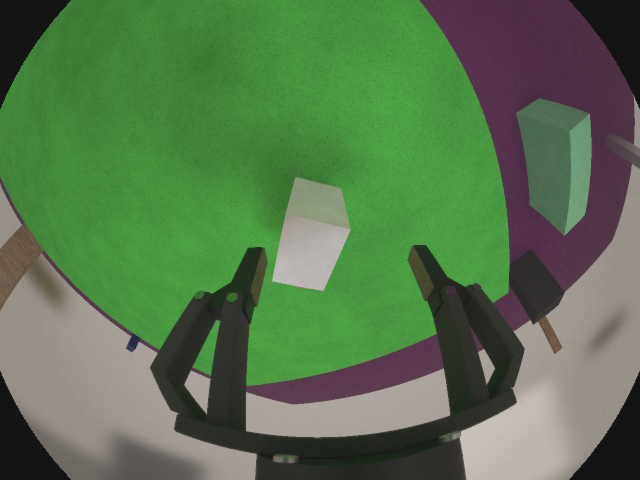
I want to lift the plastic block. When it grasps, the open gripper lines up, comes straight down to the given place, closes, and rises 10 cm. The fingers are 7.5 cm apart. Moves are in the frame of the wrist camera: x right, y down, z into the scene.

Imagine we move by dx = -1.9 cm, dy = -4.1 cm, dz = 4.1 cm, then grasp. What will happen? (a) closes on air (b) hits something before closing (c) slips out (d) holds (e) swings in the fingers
c
